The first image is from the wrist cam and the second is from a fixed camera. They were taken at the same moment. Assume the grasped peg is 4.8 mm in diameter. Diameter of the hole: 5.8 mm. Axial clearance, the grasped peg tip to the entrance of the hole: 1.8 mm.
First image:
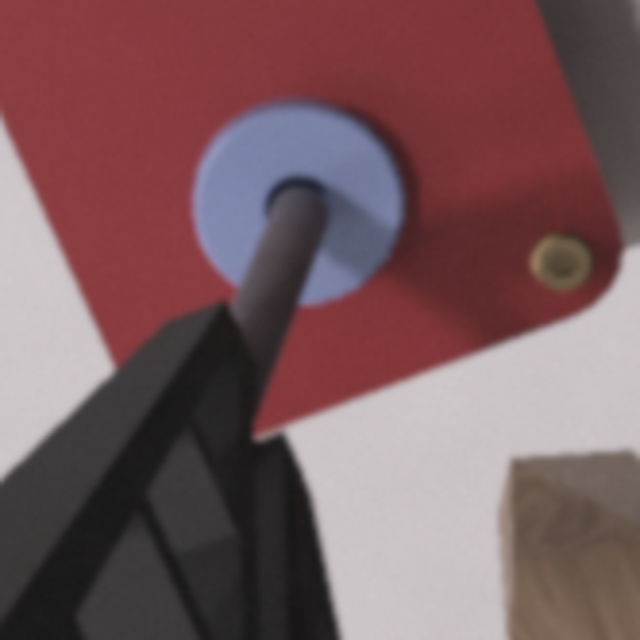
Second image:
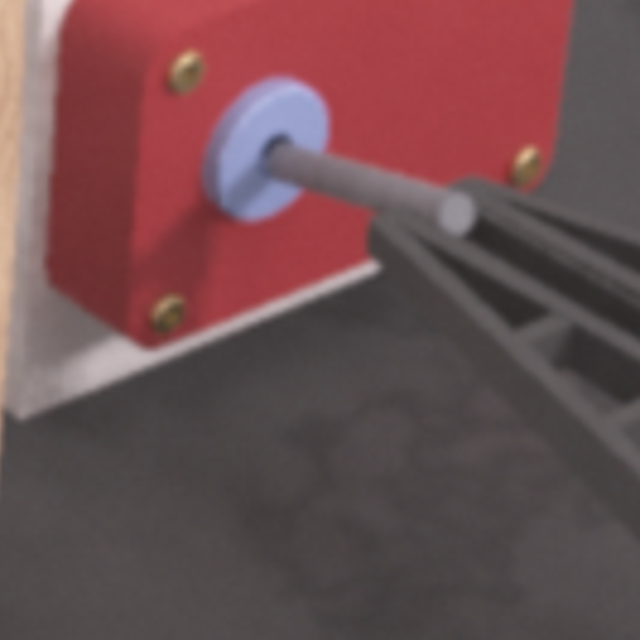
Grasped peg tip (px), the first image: (301, 214)
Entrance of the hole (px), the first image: (299, 208)
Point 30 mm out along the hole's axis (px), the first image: (318, 347)
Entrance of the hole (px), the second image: (274, 155)
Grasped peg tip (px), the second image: (284, 162)
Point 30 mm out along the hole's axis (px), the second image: (448, 266)
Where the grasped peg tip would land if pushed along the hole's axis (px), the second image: (274, 156)
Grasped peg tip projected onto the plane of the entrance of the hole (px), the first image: (300, 207)
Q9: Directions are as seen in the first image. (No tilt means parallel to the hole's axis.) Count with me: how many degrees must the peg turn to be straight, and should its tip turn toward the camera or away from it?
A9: 11 degrees, away from the camera.
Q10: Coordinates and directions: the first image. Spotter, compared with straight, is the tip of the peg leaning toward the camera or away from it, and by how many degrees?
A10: Toward the camera, 11°
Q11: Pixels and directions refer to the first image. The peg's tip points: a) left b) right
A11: b
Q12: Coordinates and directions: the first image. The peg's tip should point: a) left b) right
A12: a
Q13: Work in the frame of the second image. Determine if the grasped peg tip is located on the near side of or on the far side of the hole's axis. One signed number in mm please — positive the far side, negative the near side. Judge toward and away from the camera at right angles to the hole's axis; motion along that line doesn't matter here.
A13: +0.1
